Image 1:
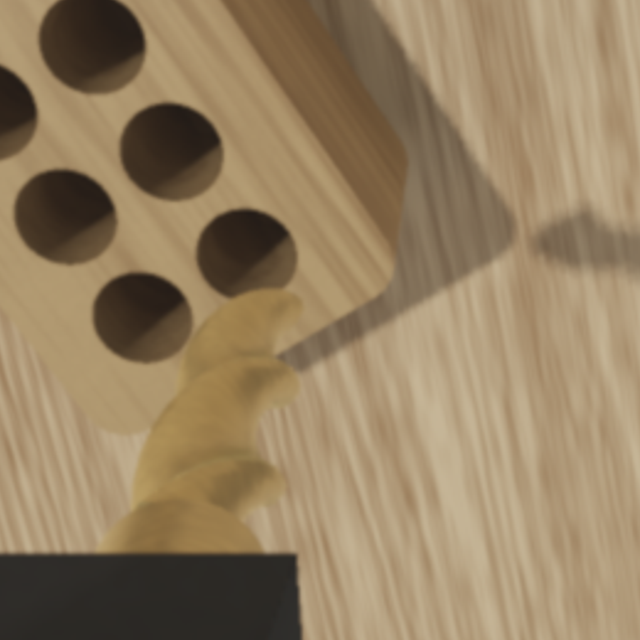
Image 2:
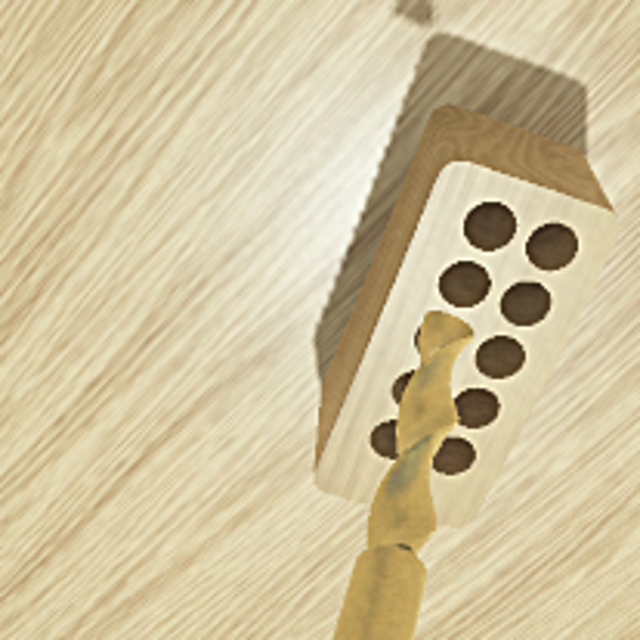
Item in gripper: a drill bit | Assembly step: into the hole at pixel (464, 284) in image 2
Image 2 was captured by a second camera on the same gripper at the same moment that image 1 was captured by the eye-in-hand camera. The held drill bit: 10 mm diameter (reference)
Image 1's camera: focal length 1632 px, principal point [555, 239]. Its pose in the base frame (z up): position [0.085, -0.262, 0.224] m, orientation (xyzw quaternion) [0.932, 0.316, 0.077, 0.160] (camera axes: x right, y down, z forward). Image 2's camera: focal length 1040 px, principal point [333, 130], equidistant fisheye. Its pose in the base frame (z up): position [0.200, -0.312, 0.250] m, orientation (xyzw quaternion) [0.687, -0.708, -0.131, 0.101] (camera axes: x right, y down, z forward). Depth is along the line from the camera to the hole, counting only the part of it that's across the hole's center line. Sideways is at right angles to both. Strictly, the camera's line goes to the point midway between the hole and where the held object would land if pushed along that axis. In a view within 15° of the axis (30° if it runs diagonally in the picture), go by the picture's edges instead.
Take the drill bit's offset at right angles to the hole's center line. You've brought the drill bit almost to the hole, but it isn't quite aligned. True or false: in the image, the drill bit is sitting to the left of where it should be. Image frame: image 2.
True
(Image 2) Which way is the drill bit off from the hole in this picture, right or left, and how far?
Left, 4.2 mm
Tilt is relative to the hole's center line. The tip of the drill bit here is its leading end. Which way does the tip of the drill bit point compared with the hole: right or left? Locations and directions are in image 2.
Right
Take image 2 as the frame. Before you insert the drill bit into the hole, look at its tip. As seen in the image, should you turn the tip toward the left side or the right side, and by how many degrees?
The left side, 11 degrees
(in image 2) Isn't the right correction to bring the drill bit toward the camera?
No
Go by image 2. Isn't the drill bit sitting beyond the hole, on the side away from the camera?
No
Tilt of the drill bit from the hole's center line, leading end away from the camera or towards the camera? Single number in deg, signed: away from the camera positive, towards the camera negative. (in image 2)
-1
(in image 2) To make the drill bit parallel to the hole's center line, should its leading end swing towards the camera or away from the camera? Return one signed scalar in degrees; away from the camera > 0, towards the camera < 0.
1
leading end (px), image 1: [255, 325]
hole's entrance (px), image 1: [171, 152]
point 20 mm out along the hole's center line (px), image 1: [137, 209]
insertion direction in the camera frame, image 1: [-0.04, -0.35, 0.94]
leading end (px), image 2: [449, 324]
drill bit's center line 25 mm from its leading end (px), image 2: [430, 405]
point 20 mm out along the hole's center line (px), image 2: [472, 328]
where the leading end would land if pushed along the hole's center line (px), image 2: [437, 228]
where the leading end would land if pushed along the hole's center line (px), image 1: [303, 180]
